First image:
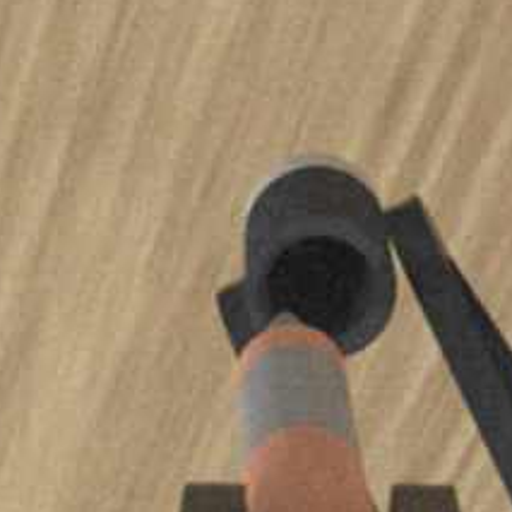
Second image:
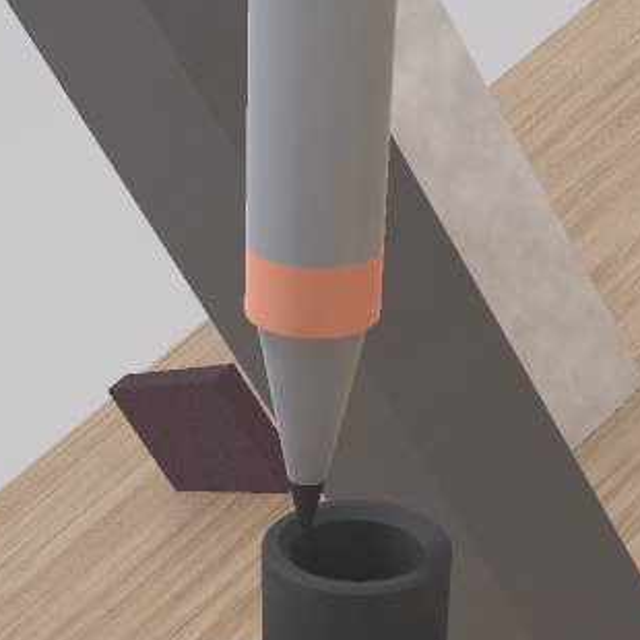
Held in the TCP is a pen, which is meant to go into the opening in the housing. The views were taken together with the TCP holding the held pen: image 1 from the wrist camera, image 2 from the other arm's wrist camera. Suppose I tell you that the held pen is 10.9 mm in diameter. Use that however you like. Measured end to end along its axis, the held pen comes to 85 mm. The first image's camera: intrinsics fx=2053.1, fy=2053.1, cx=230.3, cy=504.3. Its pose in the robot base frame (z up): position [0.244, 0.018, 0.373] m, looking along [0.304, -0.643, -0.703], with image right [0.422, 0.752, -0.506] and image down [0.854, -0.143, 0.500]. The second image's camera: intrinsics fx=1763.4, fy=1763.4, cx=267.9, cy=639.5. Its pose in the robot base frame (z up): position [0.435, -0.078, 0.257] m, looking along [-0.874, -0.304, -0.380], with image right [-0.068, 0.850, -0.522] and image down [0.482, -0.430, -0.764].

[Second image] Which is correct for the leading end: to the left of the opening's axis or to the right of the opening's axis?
Left
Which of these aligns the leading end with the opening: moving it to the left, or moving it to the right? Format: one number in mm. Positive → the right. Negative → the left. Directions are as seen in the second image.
4.5
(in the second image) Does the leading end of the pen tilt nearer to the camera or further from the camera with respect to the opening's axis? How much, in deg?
Further, 1 degree
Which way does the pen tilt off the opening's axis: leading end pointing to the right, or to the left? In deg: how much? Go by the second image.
Left, 1 degree
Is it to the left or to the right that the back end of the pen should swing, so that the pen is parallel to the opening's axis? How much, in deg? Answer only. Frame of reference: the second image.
Left, 1 degree
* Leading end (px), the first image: (283, 313)
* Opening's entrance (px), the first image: (320, 290)
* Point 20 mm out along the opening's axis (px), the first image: (326, 352)
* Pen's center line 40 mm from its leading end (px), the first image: (299, 453)
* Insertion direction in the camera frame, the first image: [0.01, -0.40, 0.92]
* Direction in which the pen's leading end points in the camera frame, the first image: [-0.01, -0.40, 0.92]
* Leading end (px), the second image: (305, 527)
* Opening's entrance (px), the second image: (356, 541)
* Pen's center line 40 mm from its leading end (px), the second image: (320, 60)
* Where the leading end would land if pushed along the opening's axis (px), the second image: (305, 541)
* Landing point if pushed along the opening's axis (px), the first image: (283, 309)
